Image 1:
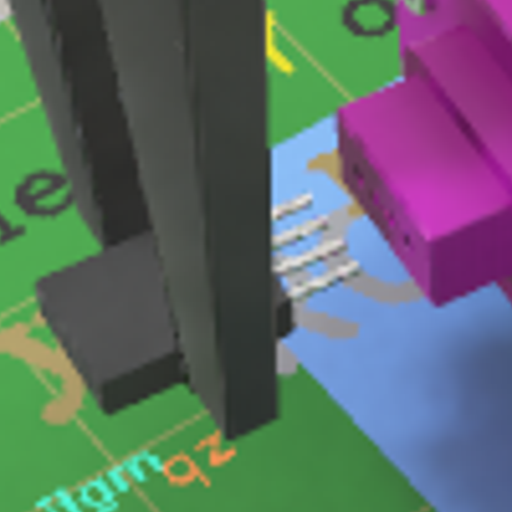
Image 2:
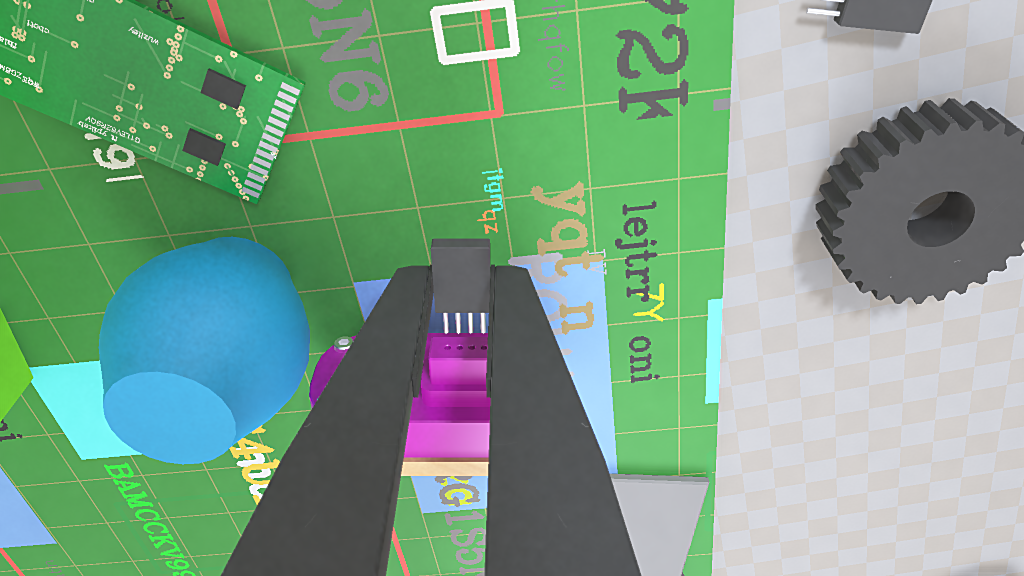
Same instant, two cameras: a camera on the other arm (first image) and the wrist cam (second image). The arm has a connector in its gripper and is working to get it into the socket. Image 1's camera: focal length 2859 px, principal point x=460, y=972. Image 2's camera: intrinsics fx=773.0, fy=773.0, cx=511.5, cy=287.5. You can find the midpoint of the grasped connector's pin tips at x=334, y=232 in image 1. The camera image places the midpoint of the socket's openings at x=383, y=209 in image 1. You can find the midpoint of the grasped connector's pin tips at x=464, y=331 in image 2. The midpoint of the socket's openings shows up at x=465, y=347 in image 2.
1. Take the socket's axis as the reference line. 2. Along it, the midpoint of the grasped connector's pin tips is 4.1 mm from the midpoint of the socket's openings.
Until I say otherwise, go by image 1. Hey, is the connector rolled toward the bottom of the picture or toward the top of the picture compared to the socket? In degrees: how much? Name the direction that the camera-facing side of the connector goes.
0.0 degrees
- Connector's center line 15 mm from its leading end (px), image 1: x=151, y=312
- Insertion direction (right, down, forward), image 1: [0.88, -0.44, 0.20]
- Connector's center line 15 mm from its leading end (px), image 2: x=461, y=271
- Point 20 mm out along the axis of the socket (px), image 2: x=462, y=268
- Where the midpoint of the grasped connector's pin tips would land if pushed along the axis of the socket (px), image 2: x=465, y=347
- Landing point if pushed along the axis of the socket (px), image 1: x=383, y=210
